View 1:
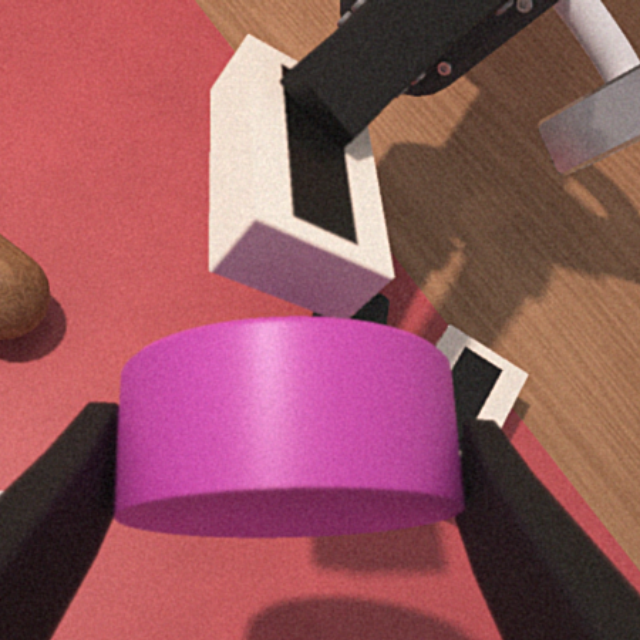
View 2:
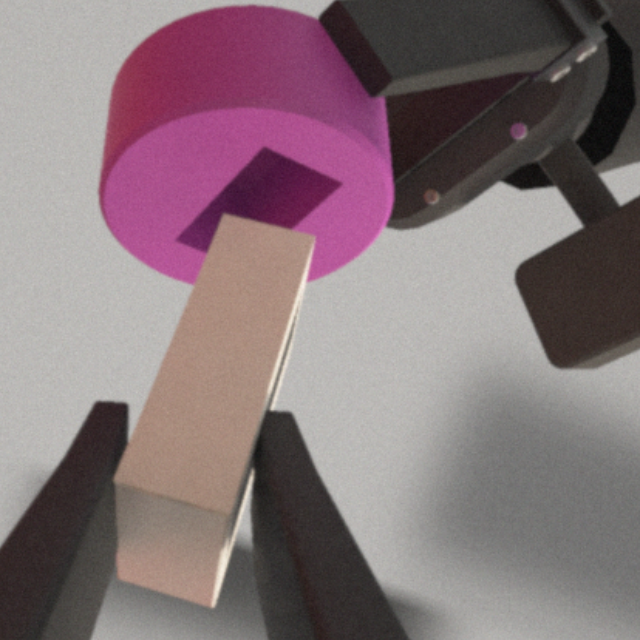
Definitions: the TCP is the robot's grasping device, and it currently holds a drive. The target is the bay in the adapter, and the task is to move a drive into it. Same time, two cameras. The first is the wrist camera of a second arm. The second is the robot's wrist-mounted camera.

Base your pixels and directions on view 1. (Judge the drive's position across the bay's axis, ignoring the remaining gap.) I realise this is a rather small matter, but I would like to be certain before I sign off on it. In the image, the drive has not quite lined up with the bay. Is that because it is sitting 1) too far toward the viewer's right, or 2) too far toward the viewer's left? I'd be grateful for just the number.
1
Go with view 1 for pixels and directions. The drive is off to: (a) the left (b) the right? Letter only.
b
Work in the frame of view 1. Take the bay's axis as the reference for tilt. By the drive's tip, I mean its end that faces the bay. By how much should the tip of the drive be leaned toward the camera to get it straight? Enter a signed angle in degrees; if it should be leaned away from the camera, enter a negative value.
-17°
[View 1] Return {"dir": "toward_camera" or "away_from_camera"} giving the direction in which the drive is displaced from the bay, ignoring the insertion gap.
{"dir": "away_from_camera"}
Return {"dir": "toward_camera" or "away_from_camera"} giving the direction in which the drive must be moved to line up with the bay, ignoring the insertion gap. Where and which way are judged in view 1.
{"dir": "toward_camera"}
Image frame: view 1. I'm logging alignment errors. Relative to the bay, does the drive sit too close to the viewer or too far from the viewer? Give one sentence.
It sits too far from the viewer.
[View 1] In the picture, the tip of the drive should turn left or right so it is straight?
left
